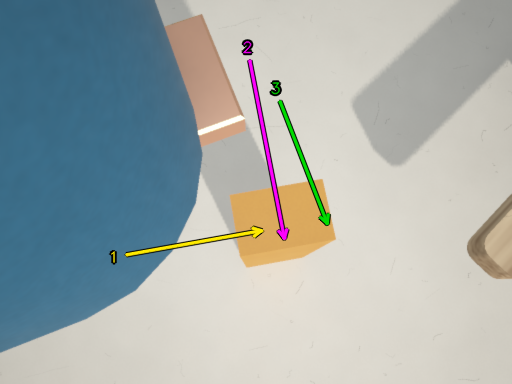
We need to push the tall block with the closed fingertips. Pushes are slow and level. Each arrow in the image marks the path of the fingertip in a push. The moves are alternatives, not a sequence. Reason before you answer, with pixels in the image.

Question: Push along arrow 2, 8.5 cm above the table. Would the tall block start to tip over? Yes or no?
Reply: Center of mass: (275, 234)
Path: (249, 60) to (284, 238)
The push is 8.5 cm up, and the edge of the base is 1.0 cm past the center of mass.
Tipping takes table friction over about 0.1, and most tables have more.
Answer: Yes

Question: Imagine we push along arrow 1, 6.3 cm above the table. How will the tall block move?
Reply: Center of mass: (275, 234)
Path: (126, 254) to (261, 230)
The push is 6.3 cm up, and the edge of the base is 1.5 cm past the center of mass.
Tipping takes table friction over about 0.2, and most tables have more.
Answer: It starts to tip over.
